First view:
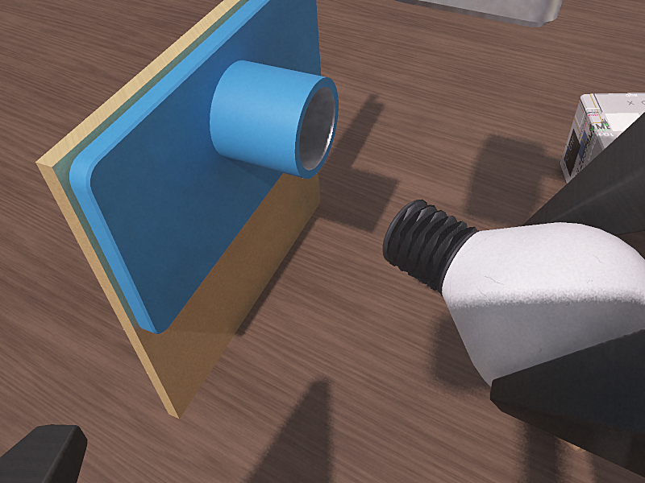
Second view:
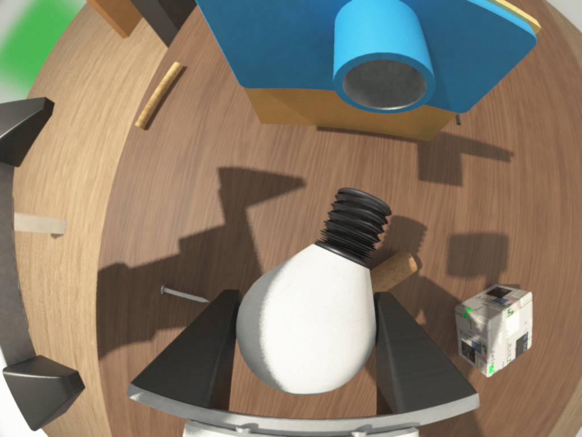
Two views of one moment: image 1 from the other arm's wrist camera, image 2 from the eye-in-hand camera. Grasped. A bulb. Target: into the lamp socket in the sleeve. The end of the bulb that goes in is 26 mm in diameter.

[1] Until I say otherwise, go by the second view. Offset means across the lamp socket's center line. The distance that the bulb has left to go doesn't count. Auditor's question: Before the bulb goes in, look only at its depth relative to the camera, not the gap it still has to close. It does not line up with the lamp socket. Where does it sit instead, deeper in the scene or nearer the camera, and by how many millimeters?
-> Deeper in the scene, 37 mm
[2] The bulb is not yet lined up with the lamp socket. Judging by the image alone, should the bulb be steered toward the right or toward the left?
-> Toward the right
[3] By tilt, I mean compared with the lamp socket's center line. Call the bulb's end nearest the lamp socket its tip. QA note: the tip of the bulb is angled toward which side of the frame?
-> Right
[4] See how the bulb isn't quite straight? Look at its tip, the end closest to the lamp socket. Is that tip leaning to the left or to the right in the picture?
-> Right
